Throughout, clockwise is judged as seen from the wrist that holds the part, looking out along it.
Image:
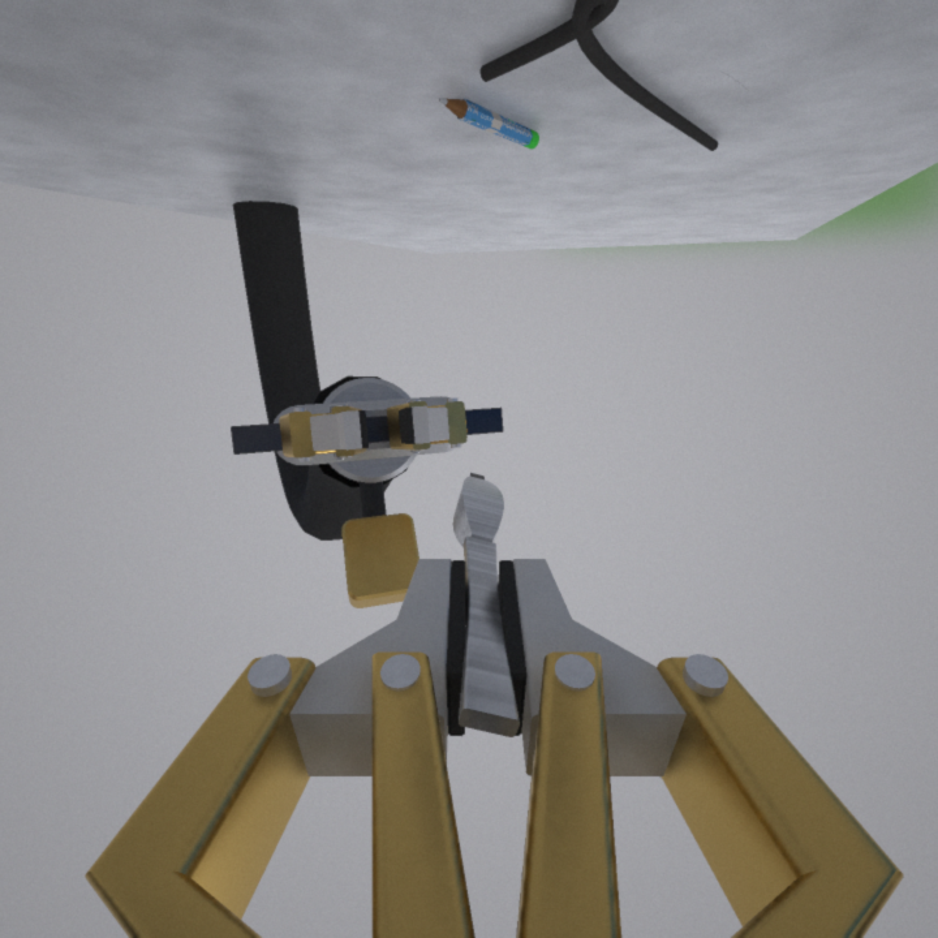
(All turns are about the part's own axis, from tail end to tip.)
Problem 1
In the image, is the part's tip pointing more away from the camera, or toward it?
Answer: away
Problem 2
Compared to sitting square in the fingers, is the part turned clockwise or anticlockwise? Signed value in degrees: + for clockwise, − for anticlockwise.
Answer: 16
